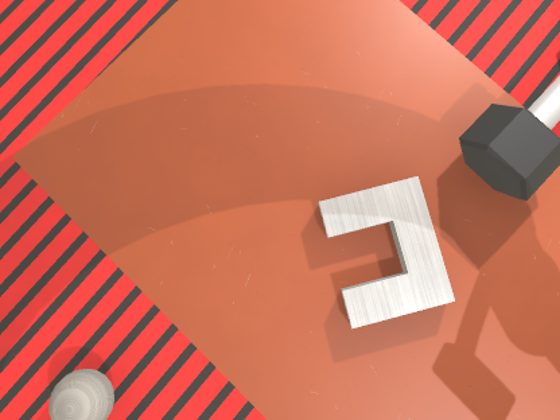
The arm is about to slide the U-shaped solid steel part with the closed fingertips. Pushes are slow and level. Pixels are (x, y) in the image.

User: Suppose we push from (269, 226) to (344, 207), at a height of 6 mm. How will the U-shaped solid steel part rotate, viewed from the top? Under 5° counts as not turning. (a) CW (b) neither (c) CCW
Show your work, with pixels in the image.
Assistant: In the image, it goes mostly right.
The center of mass is at (390, 248).
The push's line passes above the center of mass.
Pushing right, above the center of mass, turns it clockwise.
Answer: a
